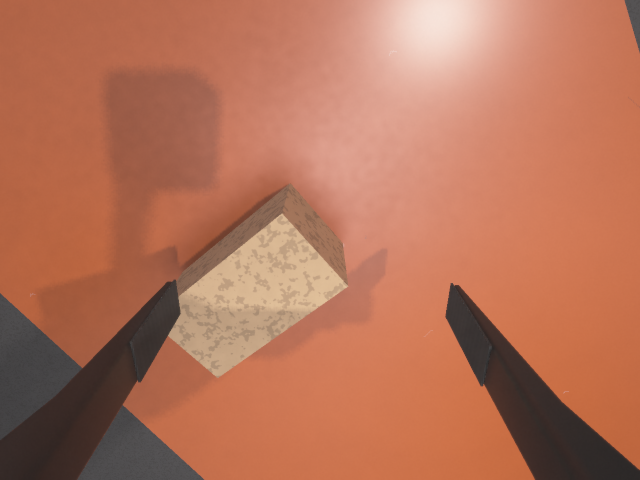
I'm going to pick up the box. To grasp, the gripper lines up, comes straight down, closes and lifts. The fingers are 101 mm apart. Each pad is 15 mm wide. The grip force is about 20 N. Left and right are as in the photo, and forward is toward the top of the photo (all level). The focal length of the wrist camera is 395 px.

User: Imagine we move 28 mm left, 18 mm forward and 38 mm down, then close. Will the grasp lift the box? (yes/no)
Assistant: no

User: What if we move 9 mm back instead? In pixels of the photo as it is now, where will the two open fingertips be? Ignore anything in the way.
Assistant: [181, 316] and [444, 319]

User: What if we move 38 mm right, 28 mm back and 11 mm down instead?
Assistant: [283, 340] and [519, 343]
